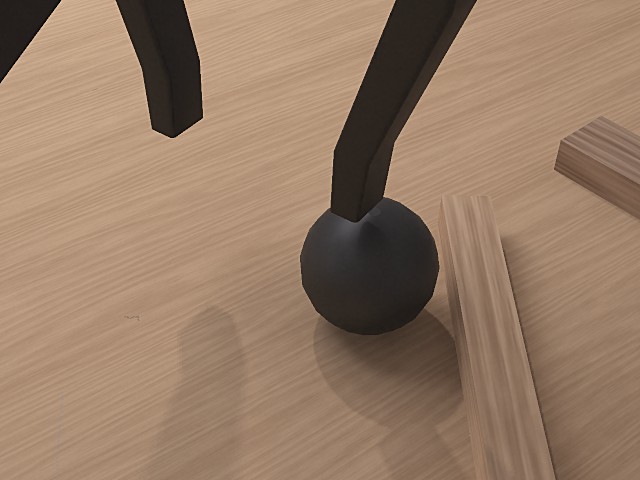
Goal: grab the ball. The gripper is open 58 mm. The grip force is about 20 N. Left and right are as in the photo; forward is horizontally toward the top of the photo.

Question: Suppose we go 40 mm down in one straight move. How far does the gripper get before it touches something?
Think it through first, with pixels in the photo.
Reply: Path of the gripper's tip: [263, 161] to [263, 258]
Height above the table: 51 mm to 11 mm
After 7 mm, a finger hits the ball at [373, 215].
Answer: About 7 mm
